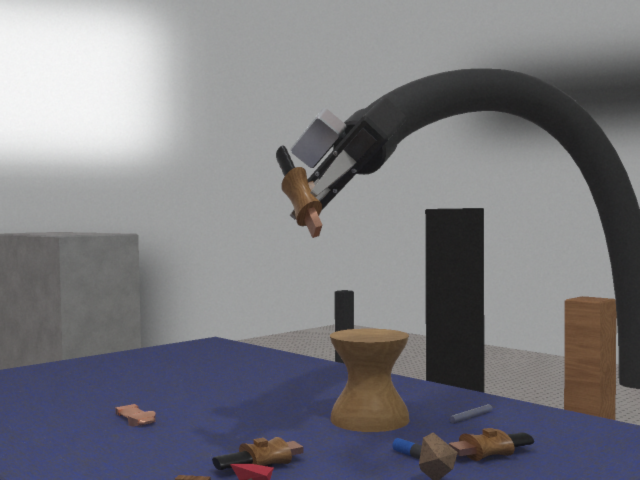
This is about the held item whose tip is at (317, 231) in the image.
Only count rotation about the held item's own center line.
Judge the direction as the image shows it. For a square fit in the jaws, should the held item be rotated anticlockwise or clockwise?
Clockwise
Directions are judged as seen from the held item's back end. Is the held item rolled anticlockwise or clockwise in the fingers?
Clockwise
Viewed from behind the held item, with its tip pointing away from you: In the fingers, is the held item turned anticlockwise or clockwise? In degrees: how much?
Clockwise, 26.6°
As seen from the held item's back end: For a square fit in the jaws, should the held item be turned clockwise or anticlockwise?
Anticlockwise
